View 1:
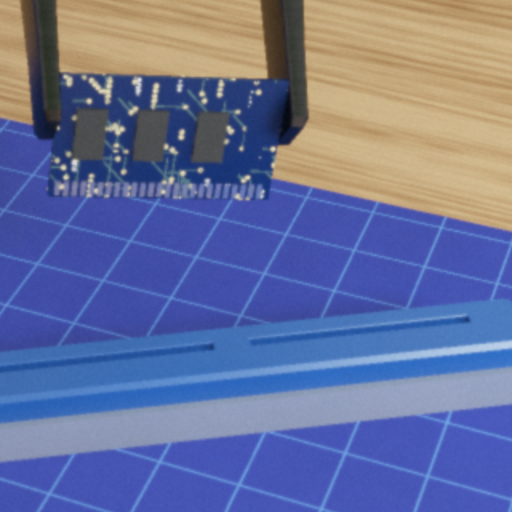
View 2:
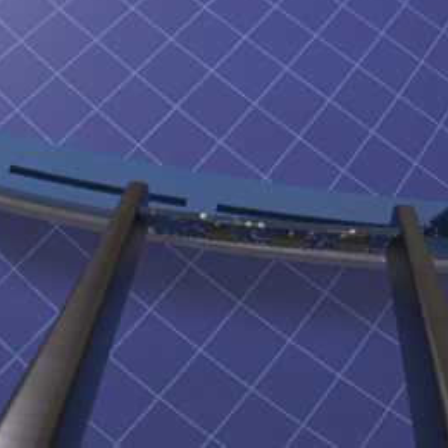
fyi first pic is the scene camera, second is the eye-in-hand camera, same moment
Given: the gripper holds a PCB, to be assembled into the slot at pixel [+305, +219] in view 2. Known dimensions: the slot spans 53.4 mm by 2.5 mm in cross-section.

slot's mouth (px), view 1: (101, 357)
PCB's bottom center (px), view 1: (158, 197)
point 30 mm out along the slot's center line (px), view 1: (100, 255)
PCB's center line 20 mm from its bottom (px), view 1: (169, 118)
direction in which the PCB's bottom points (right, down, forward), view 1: [-0.10, 0.88, 0.47]
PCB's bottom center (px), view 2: (265, 243)
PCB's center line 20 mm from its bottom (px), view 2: (268, 231)
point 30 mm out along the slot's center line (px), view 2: (332, 188)
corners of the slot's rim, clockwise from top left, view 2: (217, 203), (390, 224), (389, 232), (216, 211)
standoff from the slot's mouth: 32.0 mm
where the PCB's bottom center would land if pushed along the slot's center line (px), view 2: (245, 269)
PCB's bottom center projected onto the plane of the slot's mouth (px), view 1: (156, 304)

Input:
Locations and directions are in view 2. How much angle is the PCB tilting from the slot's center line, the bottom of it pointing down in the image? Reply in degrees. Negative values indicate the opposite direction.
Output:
-7

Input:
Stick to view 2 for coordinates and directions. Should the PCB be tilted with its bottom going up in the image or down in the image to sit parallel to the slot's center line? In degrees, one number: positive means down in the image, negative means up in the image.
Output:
7

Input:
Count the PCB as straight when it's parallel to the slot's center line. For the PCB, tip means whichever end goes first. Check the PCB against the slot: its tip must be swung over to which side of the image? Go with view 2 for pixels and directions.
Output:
Left

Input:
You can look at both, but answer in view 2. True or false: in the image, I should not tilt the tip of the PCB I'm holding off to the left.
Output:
False

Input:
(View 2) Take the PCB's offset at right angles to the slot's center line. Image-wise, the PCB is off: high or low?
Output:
Low

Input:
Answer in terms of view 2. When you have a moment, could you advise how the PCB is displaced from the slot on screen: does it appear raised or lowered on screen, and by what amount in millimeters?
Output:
Lowered, 15.8 mm

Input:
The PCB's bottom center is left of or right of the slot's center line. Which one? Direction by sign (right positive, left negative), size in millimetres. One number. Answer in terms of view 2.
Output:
-18.0

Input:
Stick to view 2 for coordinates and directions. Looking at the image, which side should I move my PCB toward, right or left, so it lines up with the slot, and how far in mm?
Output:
Right, 18.0 mm
